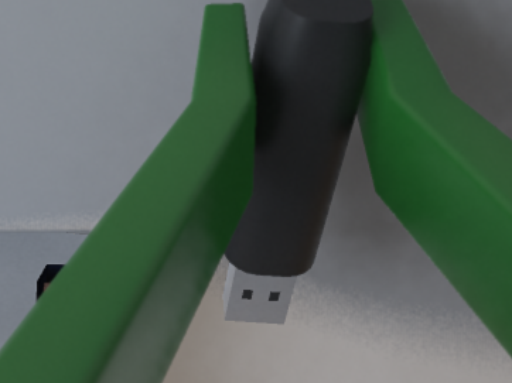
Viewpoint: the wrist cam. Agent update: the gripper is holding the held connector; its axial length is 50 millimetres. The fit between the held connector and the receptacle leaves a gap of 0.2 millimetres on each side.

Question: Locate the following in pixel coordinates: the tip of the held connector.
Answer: (252, 302)
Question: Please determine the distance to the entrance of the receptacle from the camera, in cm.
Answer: 14.4 cm
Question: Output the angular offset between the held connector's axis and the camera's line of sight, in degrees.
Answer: 42
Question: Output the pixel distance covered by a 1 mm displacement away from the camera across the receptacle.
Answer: 5.6
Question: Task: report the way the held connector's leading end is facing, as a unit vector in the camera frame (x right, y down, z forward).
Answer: [-0.08, 0.76, 0.64]
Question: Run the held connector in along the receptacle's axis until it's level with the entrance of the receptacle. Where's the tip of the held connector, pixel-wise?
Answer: (251, 304)
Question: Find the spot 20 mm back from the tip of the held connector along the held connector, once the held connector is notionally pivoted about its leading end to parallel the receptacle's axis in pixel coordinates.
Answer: (270, 196)
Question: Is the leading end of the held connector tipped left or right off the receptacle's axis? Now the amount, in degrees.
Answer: 2° left
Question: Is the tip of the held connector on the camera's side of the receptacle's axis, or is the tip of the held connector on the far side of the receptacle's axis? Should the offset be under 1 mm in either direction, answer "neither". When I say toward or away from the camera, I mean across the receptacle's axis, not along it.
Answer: neither
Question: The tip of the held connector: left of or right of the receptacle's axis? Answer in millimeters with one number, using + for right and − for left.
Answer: 25
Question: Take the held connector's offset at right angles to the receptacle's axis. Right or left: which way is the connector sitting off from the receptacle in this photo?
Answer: right
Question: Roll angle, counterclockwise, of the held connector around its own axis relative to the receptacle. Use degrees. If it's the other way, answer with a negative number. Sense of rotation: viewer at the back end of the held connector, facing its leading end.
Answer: -3
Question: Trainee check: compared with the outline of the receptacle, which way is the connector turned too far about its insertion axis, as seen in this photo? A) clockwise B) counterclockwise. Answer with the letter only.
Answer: A
